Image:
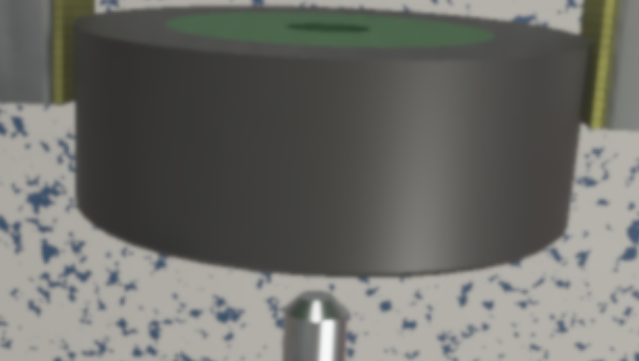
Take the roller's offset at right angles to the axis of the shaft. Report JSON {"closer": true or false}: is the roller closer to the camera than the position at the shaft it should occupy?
{"closer": true}

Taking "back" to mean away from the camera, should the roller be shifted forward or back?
back

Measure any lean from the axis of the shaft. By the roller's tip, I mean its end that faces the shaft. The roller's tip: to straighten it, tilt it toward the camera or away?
Away, by 1.9°.

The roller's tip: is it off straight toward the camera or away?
Toward, by 1.9°.
